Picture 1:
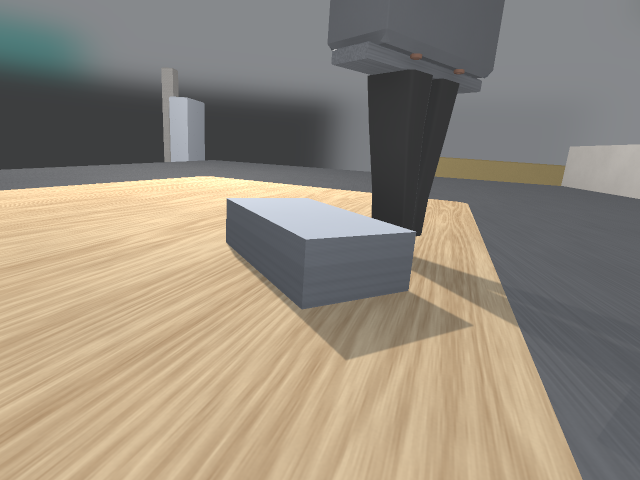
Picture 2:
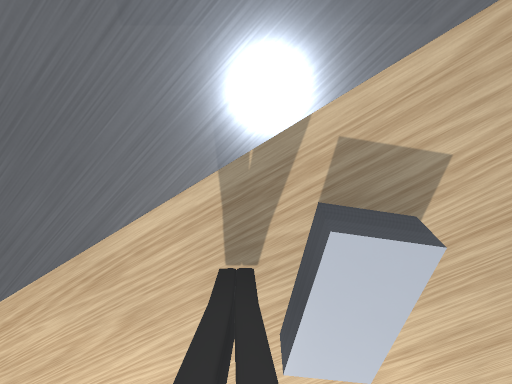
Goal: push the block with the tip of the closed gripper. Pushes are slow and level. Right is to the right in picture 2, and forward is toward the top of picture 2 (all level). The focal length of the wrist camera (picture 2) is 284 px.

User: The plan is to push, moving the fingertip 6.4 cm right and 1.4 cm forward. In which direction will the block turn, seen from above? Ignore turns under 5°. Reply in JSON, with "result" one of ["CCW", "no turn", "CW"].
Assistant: {"result": "CW"}

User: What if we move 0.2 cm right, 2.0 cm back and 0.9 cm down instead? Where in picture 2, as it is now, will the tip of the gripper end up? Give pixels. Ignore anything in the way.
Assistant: [242, 301]
